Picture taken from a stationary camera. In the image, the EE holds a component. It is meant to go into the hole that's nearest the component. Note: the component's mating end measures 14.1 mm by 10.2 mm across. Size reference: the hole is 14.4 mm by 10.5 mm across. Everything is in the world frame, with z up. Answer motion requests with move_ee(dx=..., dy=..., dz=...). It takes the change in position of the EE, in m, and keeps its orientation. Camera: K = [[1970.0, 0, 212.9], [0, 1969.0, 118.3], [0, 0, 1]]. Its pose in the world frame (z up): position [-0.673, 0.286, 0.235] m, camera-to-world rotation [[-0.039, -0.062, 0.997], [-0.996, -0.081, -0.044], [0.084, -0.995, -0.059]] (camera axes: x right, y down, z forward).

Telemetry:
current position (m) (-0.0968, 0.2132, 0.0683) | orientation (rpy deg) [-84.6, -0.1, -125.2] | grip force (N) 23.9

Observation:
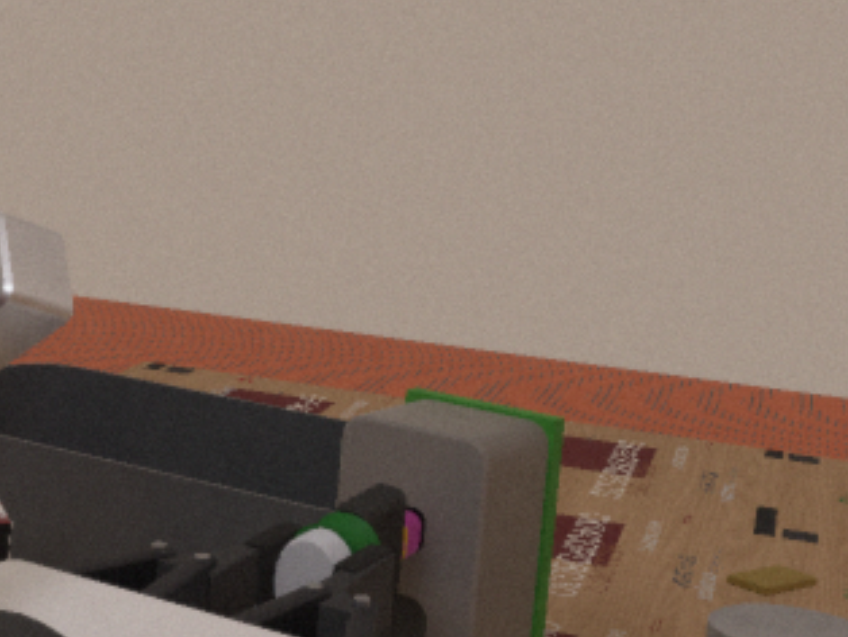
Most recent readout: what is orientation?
[-84.6, -0.1, -125.2]
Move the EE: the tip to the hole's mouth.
move_ee(dx=0.0016, dy=-0.0011, dz=0.0001)
